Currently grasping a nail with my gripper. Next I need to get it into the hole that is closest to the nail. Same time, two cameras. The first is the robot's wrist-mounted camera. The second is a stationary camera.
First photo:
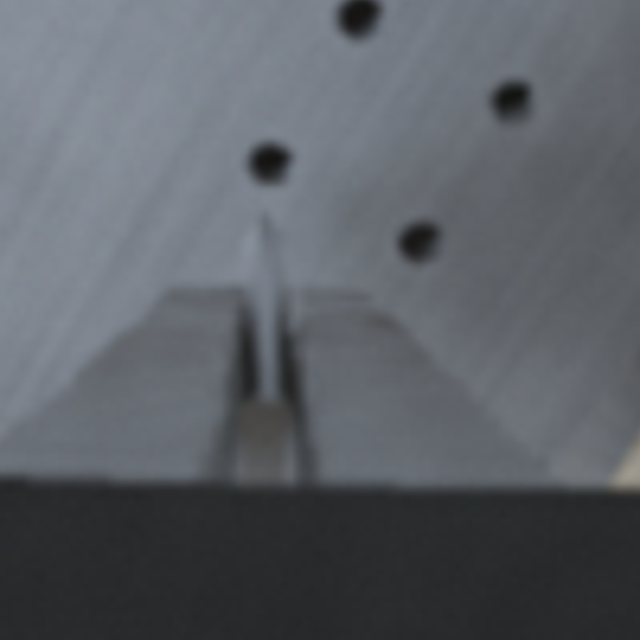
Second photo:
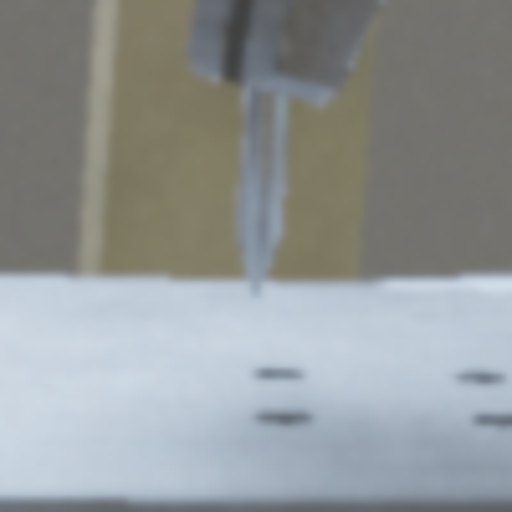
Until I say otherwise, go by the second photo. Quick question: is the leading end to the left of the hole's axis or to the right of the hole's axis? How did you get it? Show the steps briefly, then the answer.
Leading end at (255, 295), hole at (279, 374)
Gap along the axis ≈ 8.1 mm
Pushed straight in, it lands at (250, 375)
Its miss has a component of 28.6 px to the left
Scale that way ≈ 10.15 px/mm
Offset = 28.6 / 10.15 = 2.8 mm
Final answer: left

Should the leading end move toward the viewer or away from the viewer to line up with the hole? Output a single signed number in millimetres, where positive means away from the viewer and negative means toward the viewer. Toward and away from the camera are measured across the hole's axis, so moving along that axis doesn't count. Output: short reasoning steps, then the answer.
The second photo: leading end at (255, 295), hole at (279, 374)
The first photo: leading end at (266, 217), hole at (271, 164)
Let g be the gap along the axis, d the offset away from the second photo's camera, and s the offset to the right in the second photo
s ≈ -2.8 mm
In the second photo it looks 7.7 mm out along the axis: 0.98 g + 0.2 d = 7.7
In the first photo it looks -0.4 mm across the axis (right is positive): -0.87 d + 0.5 s = -0.4
Solving: g = 8.1 mm, d = -1.1 mm
Final answer: 1.1

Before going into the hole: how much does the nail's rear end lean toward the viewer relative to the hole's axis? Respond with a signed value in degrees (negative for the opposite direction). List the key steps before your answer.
If it were straight, the nail would be seen about 80° from end-on
It's seen about 79° from end-on
Its rear end leans 80 - 79 = 1° toward the viewer, so its leading end points away from the viewer
Final answer: 1
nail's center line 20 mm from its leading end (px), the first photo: (266, 305)
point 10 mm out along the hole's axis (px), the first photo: (270, 199)
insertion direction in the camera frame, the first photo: [0.02, -0.40, 0.92]
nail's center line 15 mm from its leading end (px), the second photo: (263, 148)
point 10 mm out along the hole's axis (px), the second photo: (285, 276)
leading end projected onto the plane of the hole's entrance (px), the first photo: (267, 188)

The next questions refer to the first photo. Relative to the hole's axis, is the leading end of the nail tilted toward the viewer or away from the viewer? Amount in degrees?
toward, 1°
